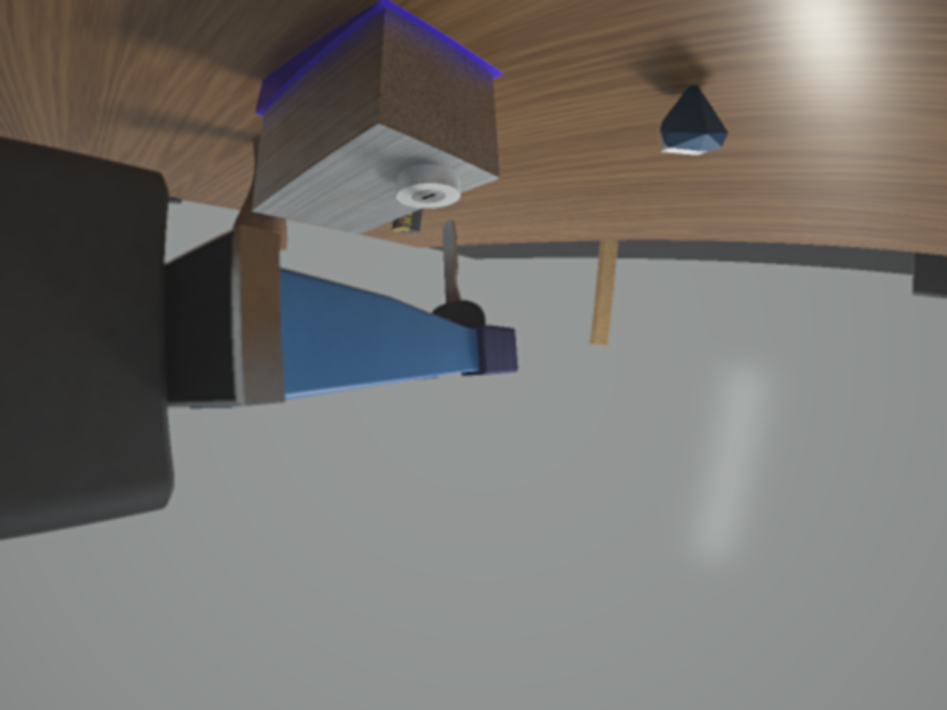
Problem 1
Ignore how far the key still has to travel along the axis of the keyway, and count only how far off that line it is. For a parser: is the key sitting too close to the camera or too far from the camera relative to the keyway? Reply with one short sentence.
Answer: It is too far from the camera.
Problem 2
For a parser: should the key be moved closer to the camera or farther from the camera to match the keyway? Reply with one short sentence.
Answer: It should be moved closer to the camera.
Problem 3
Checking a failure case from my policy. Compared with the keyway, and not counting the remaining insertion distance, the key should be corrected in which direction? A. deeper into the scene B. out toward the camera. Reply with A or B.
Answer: B
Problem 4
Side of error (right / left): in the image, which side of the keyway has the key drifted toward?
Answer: Right
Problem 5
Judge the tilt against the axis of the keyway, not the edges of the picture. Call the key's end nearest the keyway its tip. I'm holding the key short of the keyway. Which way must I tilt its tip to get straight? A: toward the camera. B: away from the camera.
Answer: A
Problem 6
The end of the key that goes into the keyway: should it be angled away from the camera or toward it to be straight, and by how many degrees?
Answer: Toward the camera, 5°
